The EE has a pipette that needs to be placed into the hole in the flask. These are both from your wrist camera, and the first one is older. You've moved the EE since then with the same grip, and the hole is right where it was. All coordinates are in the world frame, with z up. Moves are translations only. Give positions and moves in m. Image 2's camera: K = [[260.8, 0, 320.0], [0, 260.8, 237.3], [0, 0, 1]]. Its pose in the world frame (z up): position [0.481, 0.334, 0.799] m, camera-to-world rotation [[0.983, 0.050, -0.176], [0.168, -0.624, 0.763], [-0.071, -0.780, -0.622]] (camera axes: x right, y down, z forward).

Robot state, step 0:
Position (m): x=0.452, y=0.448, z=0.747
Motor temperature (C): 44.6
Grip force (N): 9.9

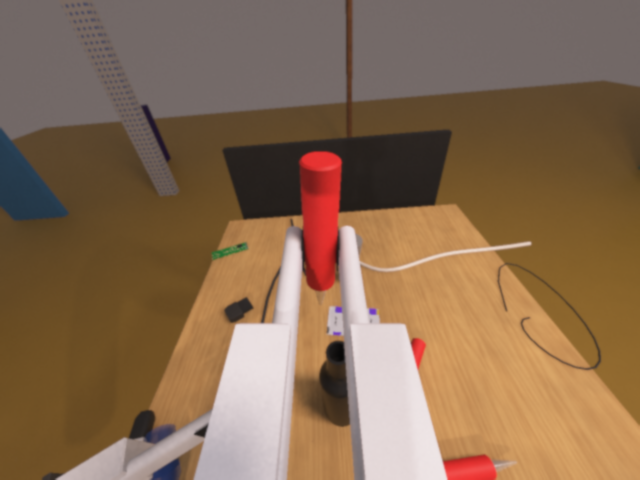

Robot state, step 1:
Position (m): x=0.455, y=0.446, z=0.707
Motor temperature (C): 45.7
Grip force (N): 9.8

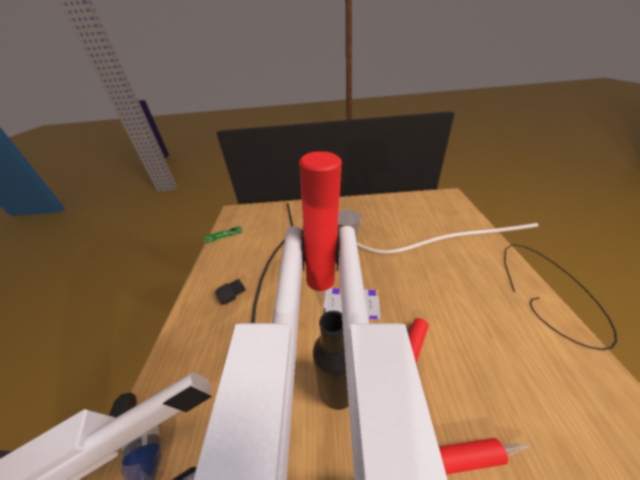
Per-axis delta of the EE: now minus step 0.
x=0.003, y=-0.002, z=-0.040
